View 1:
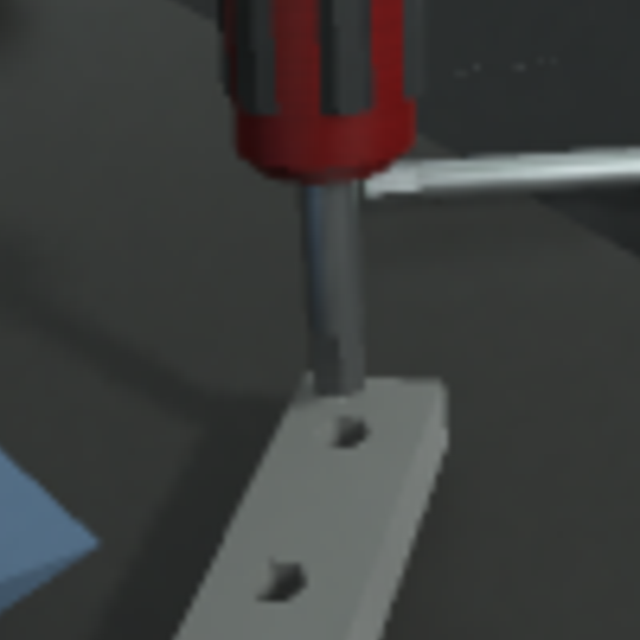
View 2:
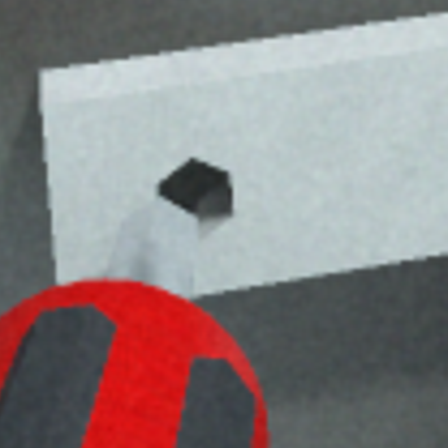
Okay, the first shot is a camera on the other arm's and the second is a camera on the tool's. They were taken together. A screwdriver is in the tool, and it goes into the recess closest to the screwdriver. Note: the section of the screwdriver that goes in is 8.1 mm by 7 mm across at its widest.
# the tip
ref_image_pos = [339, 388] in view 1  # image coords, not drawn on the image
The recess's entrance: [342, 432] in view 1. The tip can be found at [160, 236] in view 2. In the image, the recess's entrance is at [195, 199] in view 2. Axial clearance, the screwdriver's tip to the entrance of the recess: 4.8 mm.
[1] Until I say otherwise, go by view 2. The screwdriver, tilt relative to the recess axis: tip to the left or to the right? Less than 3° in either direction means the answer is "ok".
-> right

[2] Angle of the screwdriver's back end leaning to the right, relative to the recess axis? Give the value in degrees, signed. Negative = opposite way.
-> -10

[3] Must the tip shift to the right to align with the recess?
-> yes

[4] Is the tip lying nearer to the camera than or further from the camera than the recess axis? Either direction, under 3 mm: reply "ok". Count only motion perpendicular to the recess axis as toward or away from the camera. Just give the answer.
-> ok

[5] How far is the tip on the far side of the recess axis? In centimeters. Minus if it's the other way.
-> 0.07

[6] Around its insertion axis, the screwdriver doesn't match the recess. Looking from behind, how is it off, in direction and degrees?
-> Clockwise by 5°
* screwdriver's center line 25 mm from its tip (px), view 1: [329, 221]
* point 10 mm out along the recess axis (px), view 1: [335, 374]
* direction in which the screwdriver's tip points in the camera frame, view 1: [0.00, 0.91, 0.42]
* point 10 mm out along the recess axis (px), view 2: [204, 239]
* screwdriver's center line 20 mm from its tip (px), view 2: [133, 336]
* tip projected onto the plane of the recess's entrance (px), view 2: [157, 217]
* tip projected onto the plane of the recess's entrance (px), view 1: [342, 416]
